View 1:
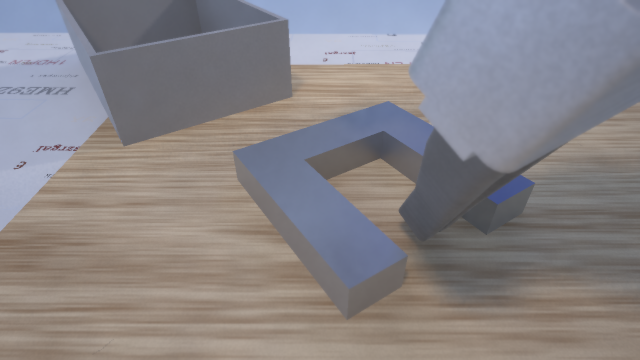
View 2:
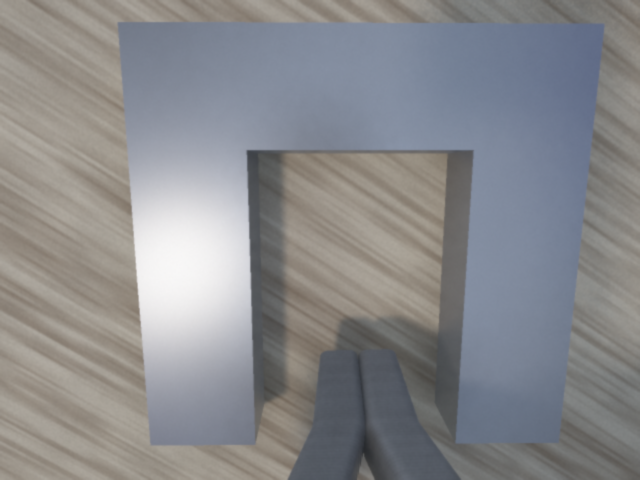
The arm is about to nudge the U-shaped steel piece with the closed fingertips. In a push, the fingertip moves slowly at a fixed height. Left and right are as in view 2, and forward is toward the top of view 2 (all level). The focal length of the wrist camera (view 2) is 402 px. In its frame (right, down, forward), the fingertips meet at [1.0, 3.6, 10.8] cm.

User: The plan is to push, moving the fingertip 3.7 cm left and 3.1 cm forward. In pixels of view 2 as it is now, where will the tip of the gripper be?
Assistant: [214, 261]

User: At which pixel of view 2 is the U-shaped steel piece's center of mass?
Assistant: [355, 216]

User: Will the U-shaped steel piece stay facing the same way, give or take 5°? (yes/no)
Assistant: no

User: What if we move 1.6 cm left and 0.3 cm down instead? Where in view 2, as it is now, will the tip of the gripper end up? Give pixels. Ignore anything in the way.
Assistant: [298, 367]
